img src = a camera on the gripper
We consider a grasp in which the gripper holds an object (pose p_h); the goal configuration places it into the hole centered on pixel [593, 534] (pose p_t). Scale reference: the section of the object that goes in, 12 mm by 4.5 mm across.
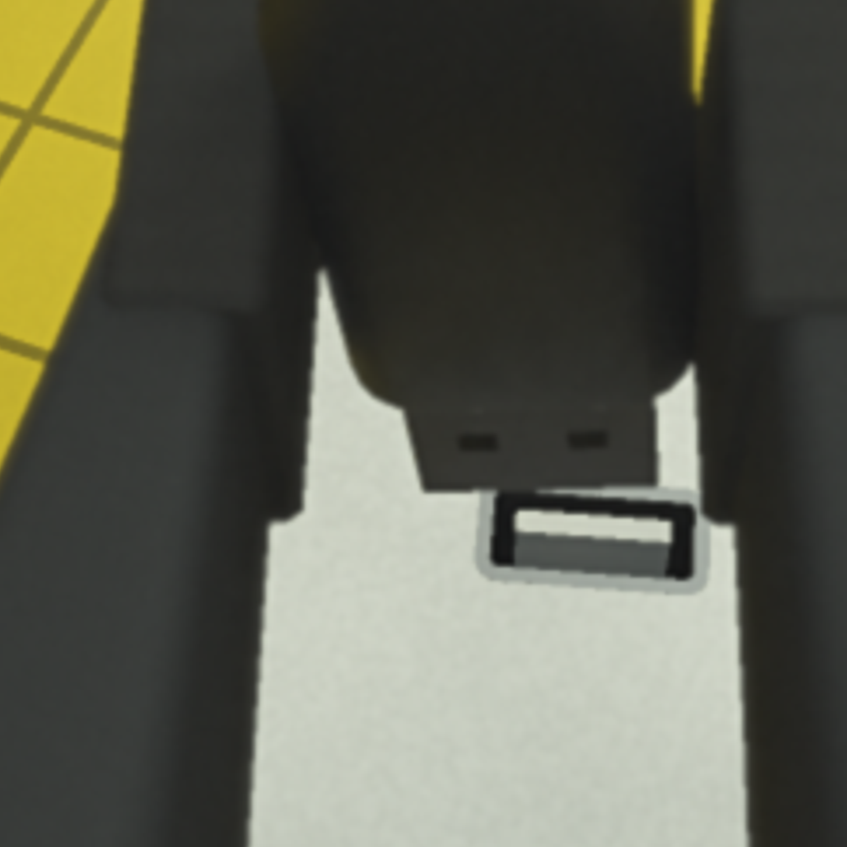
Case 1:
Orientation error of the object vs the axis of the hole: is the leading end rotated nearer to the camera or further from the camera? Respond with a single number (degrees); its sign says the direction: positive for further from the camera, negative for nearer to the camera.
0
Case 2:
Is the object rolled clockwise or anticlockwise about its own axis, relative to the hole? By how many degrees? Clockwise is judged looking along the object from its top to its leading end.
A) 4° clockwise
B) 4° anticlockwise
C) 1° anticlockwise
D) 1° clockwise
B
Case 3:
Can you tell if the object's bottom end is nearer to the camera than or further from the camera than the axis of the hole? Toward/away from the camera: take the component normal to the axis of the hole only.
Nearer
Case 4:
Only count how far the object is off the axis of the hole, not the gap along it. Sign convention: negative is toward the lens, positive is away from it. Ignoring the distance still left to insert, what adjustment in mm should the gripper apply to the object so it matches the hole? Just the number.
6
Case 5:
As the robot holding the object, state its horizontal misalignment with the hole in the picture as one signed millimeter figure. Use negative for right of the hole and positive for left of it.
+3 mm
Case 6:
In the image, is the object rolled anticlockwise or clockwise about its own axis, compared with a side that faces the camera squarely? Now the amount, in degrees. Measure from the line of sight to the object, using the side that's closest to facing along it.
8° clockwise
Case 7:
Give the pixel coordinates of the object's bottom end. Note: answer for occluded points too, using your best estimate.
(540, 451)
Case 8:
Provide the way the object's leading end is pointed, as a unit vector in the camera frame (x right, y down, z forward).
[0.07, 0.63, 0.77]
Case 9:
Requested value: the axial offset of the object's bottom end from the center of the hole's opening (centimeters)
2.5
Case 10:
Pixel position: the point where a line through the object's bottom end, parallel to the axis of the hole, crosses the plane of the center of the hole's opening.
(532, 632)
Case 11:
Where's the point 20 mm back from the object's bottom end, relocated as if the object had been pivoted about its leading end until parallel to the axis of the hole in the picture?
(549, 247)
